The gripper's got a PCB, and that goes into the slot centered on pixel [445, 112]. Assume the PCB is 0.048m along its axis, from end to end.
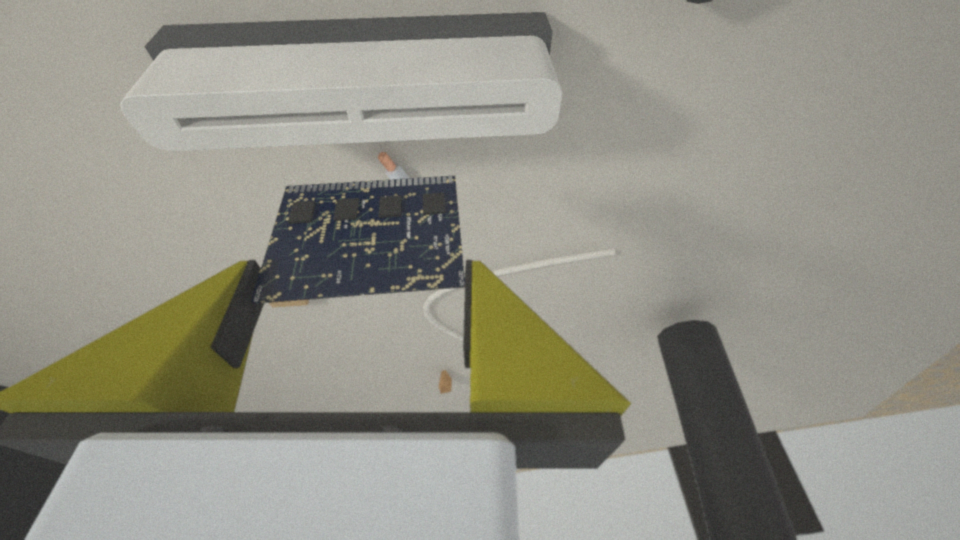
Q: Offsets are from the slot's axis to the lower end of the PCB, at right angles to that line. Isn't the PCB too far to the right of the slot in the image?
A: No

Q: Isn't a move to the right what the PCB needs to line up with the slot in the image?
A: Yes

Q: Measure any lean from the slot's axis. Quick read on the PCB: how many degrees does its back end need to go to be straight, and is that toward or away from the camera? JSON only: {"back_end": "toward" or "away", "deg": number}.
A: {"back_end": "away", "deg": 2}

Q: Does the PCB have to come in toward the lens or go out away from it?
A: in

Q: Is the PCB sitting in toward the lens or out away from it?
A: out

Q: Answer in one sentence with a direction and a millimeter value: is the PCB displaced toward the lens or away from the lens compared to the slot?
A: It is displaced 14 mm away from the lens.
